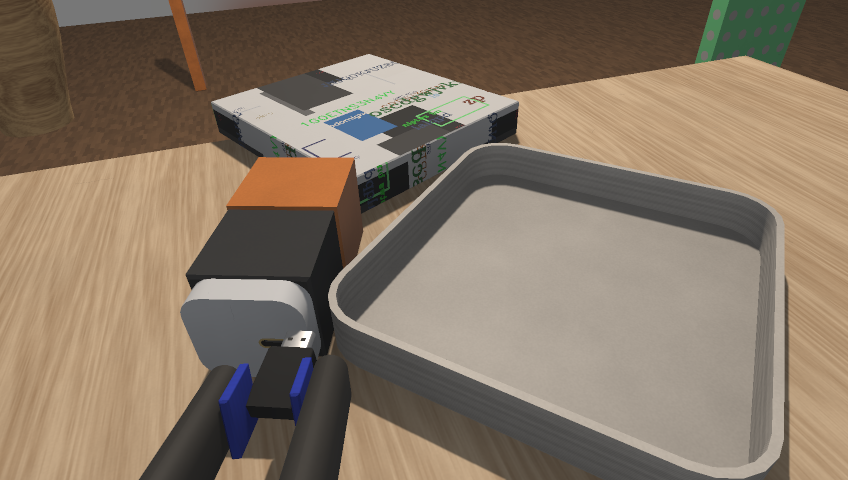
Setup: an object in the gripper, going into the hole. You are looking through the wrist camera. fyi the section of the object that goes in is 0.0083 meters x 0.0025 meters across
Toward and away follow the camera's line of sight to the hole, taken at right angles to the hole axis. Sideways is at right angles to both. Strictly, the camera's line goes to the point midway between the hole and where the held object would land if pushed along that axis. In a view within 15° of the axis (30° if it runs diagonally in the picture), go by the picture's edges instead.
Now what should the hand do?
Tilt the object's tail end 2 degrees to the right and 3 degrees toward the viewer, pivoting on its leading end. Roll it 2 degrees clockwise, as seen from its tail end. Move the object 5.8 mm to the left and 10.7 mm away from the viewer. Then slide it straight in.
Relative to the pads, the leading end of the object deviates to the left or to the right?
Right
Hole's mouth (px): [275, 343]
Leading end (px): [301, 333]
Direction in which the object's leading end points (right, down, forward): [0.11, -0.62, 0.78]
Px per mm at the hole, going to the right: 3.5
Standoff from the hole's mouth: 2.5 mm
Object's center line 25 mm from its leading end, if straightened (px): [275, 411]
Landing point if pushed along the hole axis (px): [303, 326]
